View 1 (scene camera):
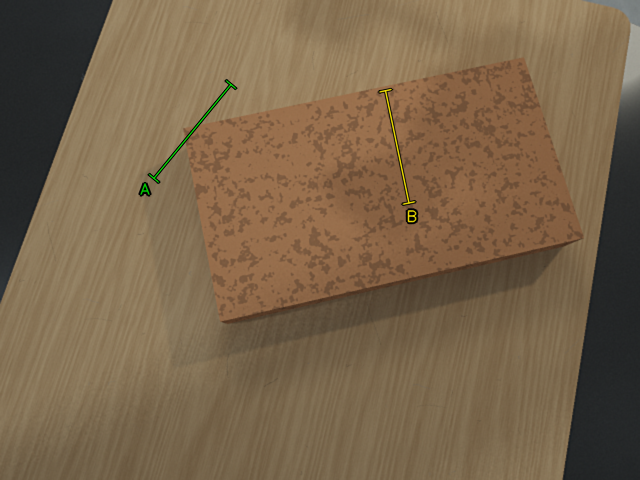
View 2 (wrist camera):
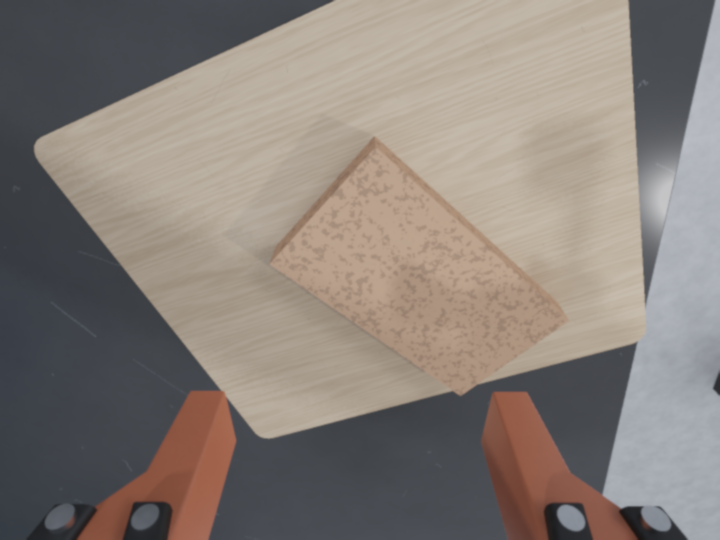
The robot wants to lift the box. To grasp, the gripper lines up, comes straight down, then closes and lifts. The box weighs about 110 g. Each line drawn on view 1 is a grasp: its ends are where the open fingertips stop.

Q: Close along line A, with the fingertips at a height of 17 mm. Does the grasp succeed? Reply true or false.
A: false
